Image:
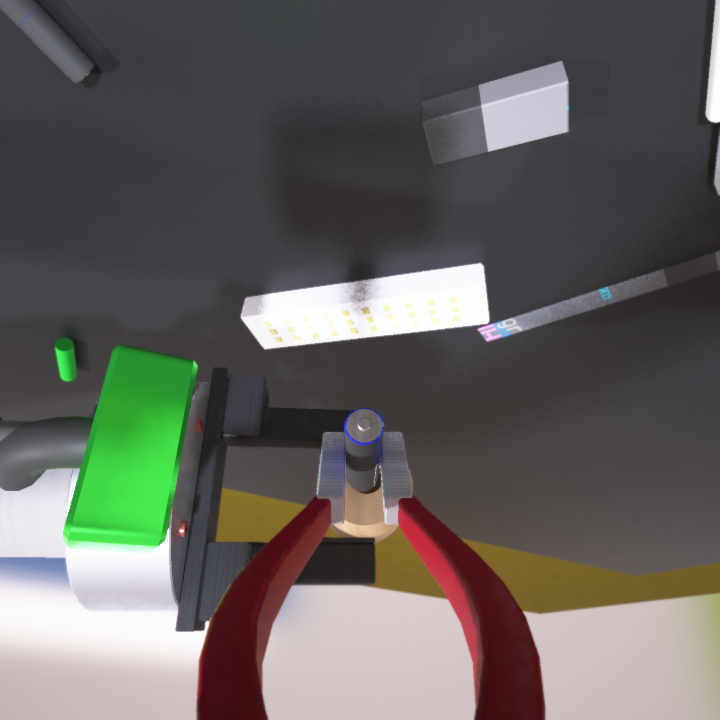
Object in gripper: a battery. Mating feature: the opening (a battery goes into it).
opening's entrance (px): (366, 476)
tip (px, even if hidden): (362, 476)
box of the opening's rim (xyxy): [349, 459, 383, 493]
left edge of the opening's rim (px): (349, 476)
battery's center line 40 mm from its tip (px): (364, 431)
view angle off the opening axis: 15°
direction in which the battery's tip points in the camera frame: [-0.01, 0.50, 0.86]
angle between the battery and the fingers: 54°
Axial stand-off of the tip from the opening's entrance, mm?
Unclear from nearly end-on: roughly 0 to 20 mm. A side view would settle it.
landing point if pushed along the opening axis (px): (362, 480)
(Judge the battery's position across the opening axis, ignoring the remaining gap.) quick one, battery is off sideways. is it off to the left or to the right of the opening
to the left
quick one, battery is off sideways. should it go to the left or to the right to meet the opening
to the right
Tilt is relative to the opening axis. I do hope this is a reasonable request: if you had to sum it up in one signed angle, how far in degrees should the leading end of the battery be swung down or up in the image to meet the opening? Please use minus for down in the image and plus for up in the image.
+2°
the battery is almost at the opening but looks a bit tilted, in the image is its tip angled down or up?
its tip is angled down.
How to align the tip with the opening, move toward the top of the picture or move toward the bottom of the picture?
up
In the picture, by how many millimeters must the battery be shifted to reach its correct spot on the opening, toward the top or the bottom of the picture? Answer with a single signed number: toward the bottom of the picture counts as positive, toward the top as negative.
-1.3 mm
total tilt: 2°
